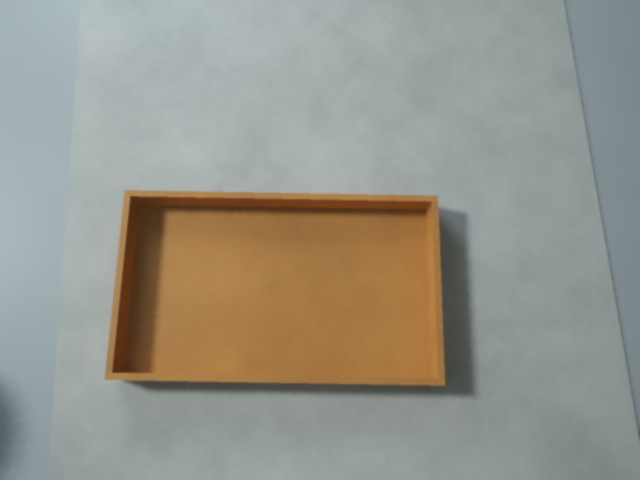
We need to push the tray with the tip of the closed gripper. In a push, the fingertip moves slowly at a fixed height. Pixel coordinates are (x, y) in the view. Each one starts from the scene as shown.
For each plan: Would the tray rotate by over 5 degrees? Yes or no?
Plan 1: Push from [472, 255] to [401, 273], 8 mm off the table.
No
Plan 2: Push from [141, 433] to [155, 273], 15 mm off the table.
Yes
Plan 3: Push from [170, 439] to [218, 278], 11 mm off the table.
Yes
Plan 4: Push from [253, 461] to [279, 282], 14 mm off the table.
No
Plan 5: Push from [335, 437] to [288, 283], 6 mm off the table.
Yes
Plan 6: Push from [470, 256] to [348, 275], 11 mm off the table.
No
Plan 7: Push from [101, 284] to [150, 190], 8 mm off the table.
Yes
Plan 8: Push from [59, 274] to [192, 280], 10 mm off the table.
No
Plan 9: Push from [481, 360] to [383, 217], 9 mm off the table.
Yes
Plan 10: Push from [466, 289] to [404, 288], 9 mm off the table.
No
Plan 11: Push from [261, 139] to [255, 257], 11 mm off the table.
Yes
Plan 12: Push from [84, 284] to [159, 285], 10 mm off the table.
No
